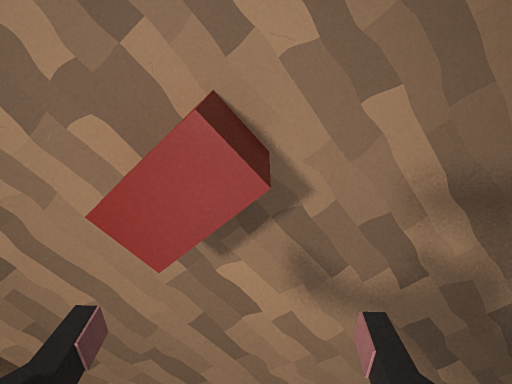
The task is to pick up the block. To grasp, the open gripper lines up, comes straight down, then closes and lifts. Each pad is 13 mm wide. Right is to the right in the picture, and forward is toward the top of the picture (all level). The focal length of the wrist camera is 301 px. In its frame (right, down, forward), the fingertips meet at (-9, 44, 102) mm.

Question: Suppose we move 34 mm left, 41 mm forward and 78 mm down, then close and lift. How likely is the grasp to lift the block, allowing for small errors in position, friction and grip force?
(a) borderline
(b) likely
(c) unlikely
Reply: c

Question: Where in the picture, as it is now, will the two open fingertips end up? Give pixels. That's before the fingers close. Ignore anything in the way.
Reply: (91, 134) and (258, 136)
